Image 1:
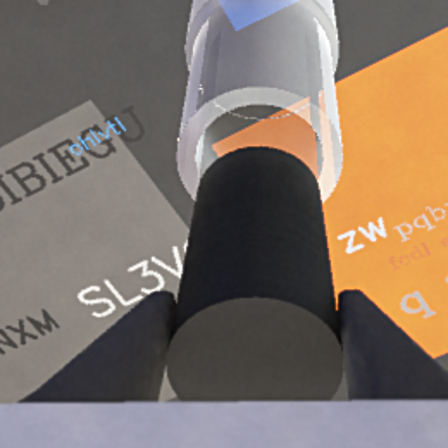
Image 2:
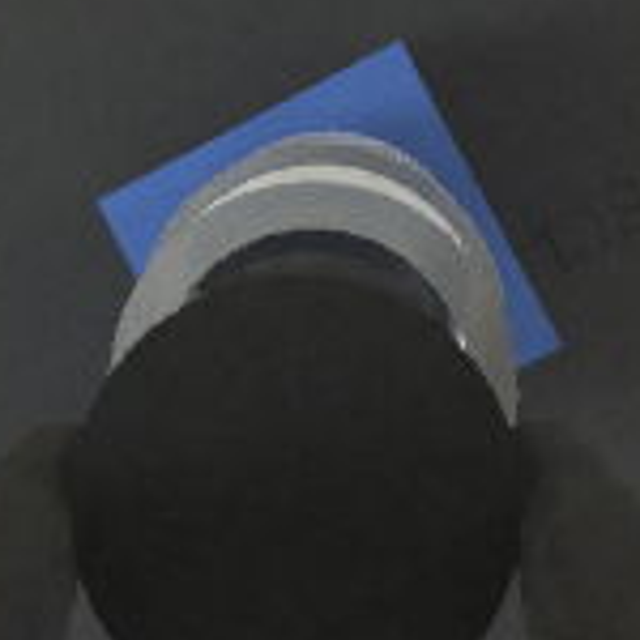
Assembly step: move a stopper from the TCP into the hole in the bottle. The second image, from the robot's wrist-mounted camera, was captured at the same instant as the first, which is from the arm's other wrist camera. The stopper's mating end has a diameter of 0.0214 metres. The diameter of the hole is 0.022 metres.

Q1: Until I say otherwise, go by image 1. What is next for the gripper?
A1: It's lined up and straight, so slide it straight in.
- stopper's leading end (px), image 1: (258, 199)
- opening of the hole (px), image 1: (259, 159)
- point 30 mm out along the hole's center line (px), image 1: (257, 272)
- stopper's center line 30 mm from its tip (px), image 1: (255, 328)
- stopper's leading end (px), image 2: (309, 409)
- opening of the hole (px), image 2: (312, 387)
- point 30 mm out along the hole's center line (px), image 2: (304, 450)
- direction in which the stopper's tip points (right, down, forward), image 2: [0.00, 0.09, 1.00]
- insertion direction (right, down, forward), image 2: [0.00, 0.09, 1.00]
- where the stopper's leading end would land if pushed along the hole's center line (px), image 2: (312, 387)
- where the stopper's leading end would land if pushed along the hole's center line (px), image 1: (259, 159)
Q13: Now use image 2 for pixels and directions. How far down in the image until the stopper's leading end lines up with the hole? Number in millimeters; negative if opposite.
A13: 0.0
